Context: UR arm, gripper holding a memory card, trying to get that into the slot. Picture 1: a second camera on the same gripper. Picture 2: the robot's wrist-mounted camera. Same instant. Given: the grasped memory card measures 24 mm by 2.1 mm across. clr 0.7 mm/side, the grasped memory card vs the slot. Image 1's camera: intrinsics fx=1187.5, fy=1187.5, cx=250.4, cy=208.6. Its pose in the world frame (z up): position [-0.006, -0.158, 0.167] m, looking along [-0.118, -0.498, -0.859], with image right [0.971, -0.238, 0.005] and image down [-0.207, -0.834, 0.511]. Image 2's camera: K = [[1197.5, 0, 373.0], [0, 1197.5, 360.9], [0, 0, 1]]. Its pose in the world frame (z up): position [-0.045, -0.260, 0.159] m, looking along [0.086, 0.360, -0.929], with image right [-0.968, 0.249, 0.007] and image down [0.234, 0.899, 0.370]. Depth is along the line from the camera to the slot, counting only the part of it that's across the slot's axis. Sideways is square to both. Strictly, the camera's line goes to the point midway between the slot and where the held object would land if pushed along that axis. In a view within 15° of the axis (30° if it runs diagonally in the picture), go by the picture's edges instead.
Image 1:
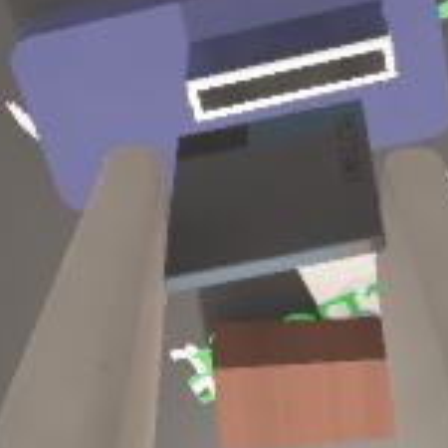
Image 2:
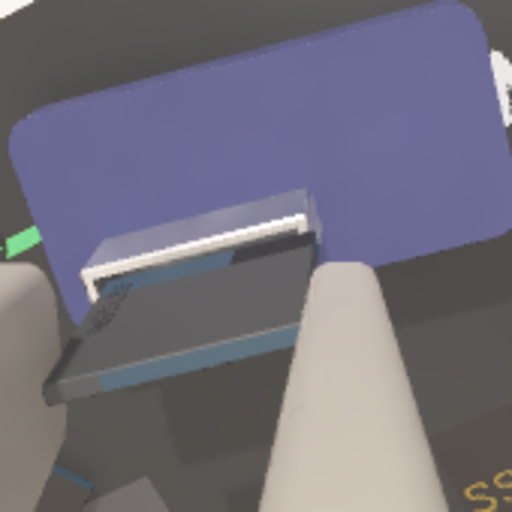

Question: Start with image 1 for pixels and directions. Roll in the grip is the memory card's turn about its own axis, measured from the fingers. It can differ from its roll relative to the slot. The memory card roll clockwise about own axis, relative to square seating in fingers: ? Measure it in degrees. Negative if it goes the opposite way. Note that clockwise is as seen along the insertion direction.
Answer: -14
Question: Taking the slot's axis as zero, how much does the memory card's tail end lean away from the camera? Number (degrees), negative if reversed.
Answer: +1
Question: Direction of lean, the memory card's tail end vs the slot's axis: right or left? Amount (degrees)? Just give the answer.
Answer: Left, 1°
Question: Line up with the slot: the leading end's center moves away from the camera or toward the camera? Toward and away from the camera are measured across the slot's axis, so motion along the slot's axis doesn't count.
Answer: Toward
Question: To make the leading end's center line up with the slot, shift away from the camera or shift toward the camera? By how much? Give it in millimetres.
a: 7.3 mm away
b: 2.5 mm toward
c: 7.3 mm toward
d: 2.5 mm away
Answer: b
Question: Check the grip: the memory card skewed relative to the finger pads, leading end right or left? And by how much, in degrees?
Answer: 0°
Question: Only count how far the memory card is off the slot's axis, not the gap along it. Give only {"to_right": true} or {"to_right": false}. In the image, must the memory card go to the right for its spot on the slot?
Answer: {"to_right": true}
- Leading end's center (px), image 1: (270, 124)
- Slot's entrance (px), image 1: (291, 81)
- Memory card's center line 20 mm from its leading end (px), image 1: (272, 205)
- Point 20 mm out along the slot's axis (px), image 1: (297, 152)
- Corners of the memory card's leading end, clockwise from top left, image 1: (178, 136), (361, 97), (364, 111), (182, 149)
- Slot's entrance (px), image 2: (198, 267)
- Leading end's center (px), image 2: (213, 263)
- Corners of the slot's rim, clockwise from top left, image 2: (91, 279), (297, 227), (305, 255), (101, 306)
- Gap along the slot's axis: 7.3 mm
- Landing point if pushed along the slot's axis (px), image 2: (221, 245)
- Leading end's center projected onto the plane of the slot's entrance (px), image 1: (269, 99)
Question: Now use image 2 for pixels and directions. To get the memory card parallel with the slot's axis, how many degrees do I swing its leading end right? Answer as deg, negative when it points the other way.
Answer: 0
